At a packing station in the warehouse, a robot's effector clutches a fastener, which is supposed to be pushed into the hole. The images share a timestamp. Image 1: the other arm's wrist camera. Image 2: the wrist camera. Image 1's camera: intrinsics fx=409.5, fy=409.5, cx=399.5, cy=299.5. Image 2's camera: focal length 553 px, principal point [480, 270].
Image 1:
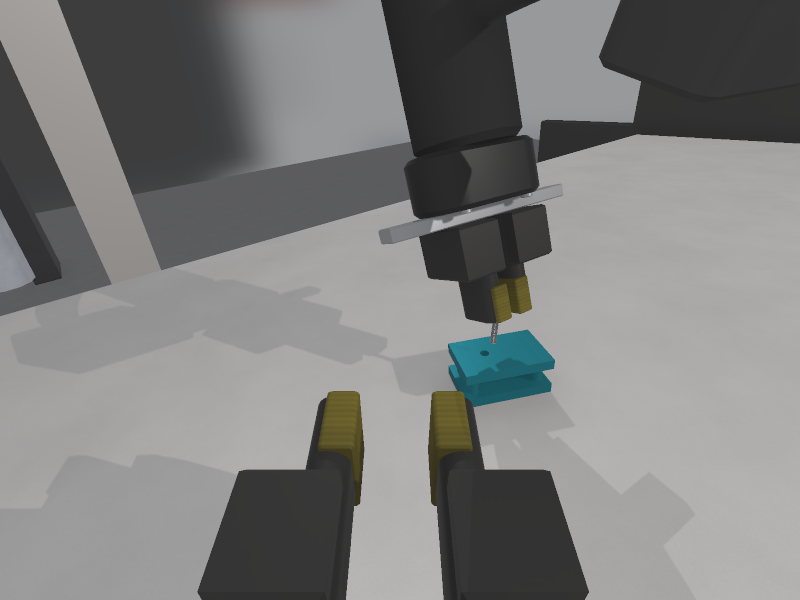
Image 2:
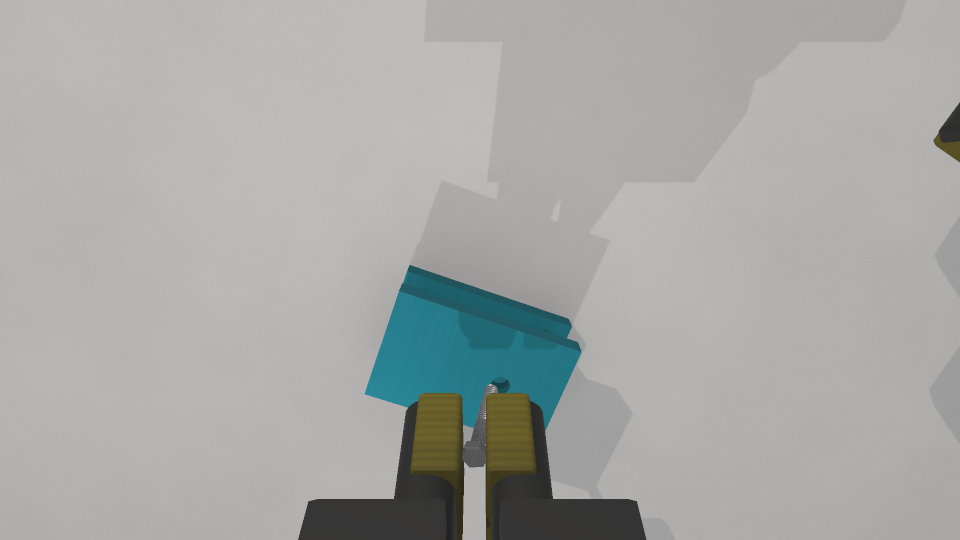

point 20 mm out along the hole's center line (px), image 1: [485, 319]
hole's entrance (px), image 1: [484, 353]
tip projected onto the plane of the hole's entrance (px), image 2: [491, 373]
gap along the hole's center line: 7.3 mm
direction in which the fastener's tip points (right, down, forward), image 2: [0.17, -0.37, 0.91]
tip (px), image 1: [492, 342]
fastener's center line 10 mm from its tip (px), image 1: [495, 323]
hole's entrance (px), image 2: [500, 385]

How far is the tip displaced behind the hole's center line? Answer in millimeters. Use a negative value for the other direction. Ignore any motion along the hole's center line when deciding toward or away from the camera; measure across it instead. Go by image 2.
-3.3

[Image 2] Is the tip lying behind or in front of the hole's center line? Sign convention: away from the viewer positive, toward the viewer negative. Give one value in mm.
-3.3
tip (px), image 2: [491, 389]
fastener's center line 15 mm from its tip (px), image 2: [480, 432]

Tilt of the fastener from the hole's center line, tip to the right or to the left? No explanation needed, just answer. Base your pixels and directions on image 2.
right
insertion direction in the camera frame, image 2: [0.00, -0.31, 0.95]
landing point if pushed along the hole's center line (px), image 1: [492, 354]

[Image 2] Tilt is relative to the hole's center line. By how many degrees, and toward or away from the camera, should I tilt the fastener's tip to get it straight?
4 degrees, away from the camera.

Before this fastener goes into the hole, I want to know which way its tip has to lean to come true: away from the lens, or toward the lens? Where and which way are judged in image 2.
Away from the lens

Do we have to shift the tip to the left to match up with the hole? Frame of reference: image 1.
yes

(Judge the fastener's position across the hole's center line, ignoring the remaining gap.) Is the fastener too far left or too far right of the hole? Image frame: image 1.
right
